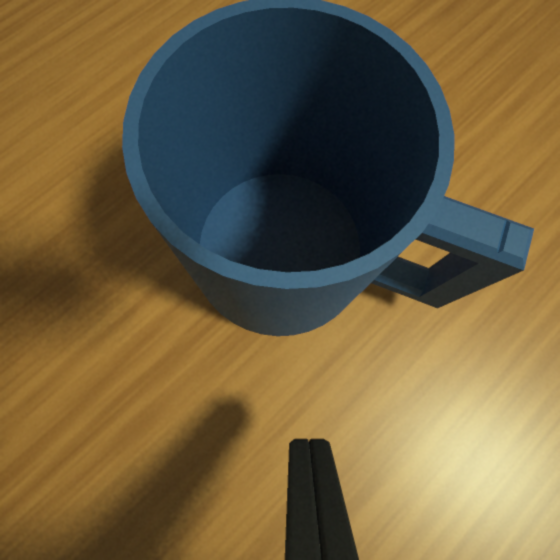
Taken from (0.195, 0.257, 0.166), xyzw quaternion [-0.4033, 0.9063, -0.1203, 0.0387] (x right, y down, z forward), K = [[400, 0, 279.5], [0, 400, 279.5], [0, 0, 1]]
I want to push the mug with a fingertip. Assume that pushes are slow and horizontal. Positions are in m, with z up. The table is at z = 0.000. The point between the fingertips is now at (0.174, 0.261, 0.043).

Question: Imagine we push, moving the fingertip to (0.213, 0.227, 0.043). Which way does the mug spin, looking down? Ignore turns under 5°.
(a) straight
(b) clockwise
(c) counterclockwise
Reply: a
